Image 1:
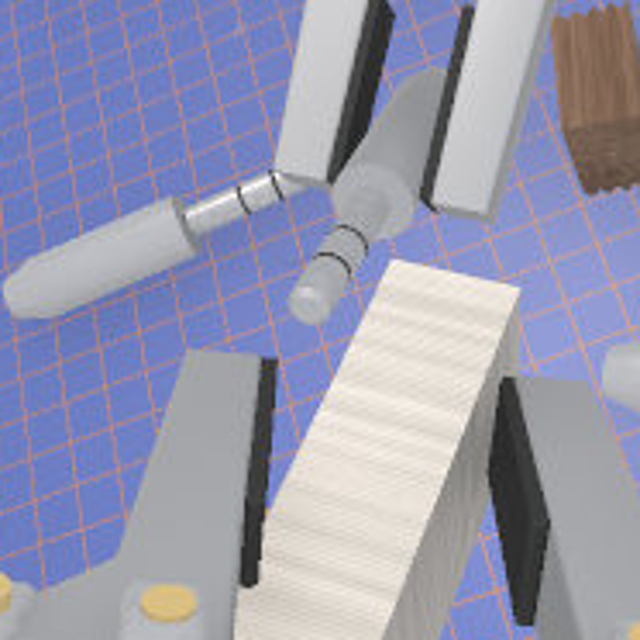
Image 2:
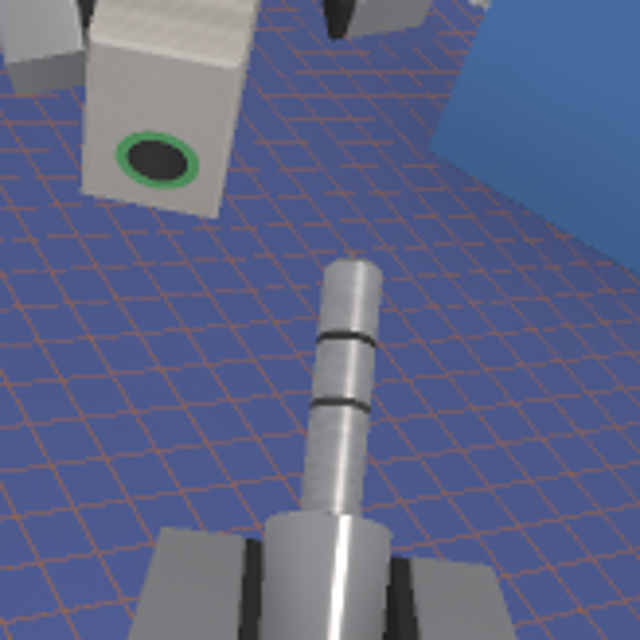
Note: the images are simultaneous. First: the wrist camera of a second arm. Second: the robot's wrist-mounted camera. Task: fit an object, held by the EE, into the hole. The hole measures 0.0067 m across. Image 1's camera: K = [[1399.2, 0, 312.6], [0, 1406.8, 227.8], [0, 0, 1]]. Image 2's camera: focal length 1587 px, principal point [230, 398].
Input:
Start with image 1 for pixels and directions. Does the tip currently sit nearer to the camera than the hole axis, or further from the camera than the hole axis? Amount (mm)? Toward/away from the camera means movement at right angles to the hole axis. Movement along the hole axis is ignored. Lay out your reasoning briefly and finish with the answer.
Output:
Image 1: tip at [306, 310], hole at [456, 358]
Image 2: tip at [354, 264], hole at [157, 160]
Let g be the gap along the axis, d the offset away from image 1's camera, and s the offset to the right in image 1
s ≈ -20.5 mm
In image 1 it looks -1.9 mm out along the axis: 0.8 g - 0.59 d - 0.04 s = -1.9
In image 2 it looks 6.0 mm out along the axis: 0.76 g + 0.59 d + 0.26 s = 6.0
Solving: g = 5.5 mm, d = 12.1 mm
Final answer: further, 12.1 mm

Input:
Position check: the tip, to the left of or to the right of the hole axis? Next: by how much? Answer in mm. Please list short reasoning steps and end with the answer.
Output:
Tip at [306, 310], hole at [456, 358]
Gap along the axis ≈ 5.5 mm
Pushed straight in, it lands at [291, 339]
Its miss has a component of 157.4 px to the left
Scale that way ≈ 7.69 px/mm
Offset = 157.4 / 7.69 = 20.5 mm
Final answer: left, 20.5 mm

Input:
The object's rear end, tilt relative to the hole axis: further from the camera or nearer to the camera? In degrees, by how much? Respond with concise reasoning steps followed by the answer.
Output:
Tip at [306, 310]
50 mm back along its center line: [408, 142]
If it were straight, that would be at [425, 82]
The difference has a component of 54.5 px further from the camera
At about 4.4 px/mm, that's 54.5 / 4.4 = 12.4 mm
Its rear end leans asin(12.4 / 50) = 14° that way, so its tip points nearer to the camera
Final answer: further, 14 deg
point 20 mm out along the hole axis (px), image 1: [502, 248]
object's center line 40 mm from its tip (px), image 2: [319, 623]
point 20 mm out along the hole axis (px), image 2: [123, 307]
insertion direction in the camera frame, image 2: [0.15, -0.83, 0.54]
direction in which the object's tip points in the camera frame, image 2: [0.11, -0.94, 0.31]
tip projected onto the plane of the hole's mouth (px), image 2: [359, 226]

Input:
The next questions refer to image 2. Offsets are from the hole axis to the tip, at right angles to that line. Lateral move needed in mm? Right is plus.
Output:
-23.3 mm

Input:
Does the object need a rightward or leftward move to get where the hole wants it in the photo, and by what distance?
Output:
Leftward, 23.3 mm
